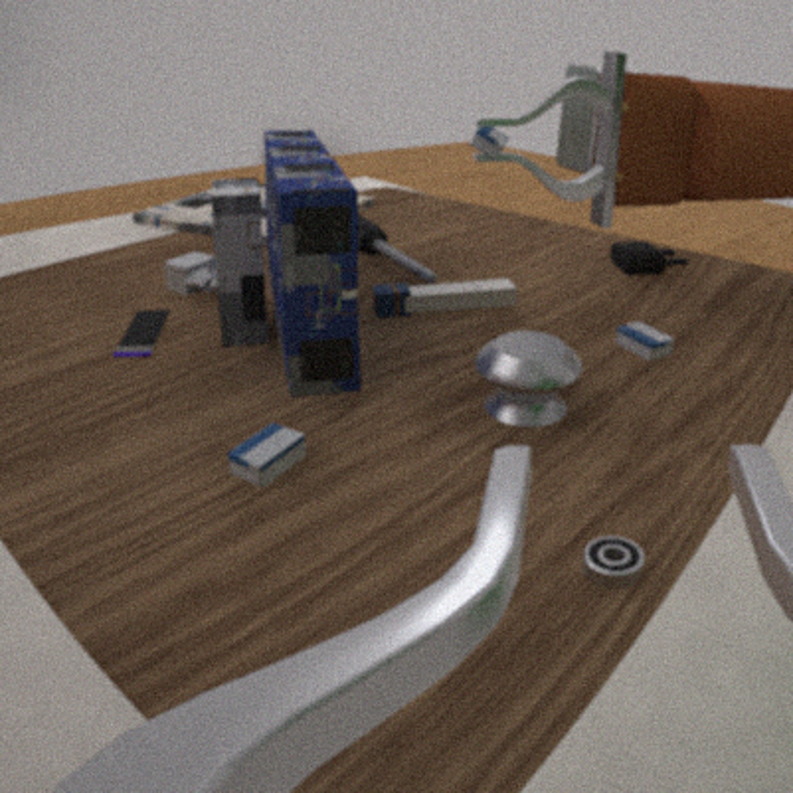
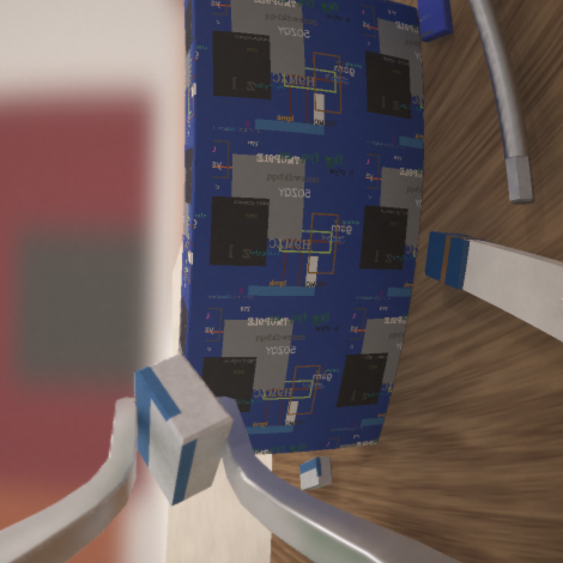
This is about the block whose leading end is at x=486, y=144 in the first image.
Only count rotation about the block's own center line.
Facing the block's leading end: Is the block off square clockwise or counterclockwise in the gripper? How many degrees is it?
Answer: Clockwise, 28 degrees
